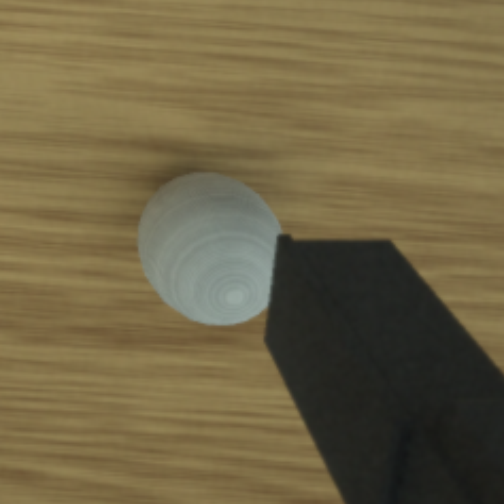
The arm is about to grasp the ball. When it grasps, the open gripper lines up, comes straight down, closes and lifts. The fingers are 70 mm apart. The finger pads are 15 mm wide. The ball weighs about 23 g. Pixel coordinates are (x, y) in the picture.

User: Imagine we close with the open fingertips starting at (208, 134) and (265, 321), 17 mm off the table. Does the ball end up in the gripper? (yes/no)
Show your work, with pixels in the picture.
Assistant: Way in: clear.
The fingers overlap it by 25 mm from their tips.
Width at the pads: 41 mm
Once gripped, the pads press on it about 10° from head-on.
Weight: about 23 g
Center of mass: (209, 246), 10 mm horizontally from the middle of where it's gripped
The pads can hold that.
Answer: yes
